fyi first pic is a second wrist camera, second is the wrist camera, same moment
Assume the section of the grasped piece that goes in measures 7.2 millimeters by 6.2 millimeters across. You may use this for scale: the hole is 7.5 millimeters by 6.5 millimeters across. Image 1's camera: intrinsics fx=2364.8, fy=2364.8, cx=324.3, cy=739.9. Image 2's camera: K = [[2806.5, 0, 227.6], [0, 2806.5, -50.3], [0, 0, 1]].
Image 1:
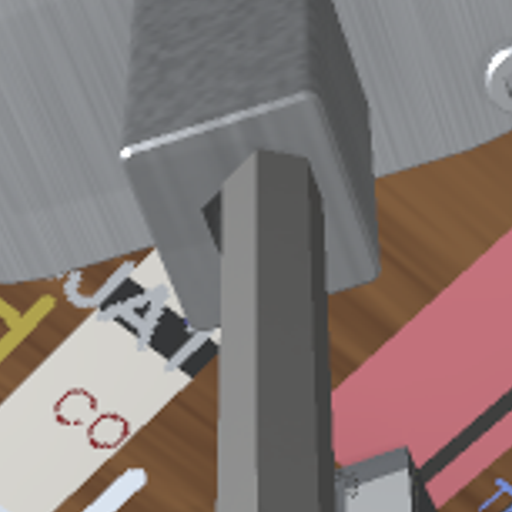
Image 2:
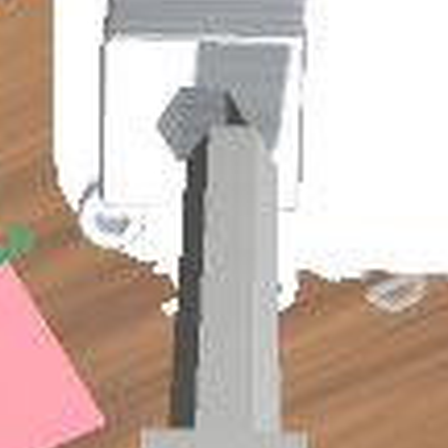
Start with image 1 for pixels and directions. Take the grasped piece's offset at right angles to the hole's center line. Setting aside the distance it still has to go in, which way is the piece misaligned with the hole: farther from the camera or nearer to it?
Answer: Nearer
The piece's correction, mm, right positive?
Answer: -2 mm
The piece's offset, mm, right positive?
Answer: 2 mm
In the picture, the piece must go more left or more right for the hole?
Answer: More left
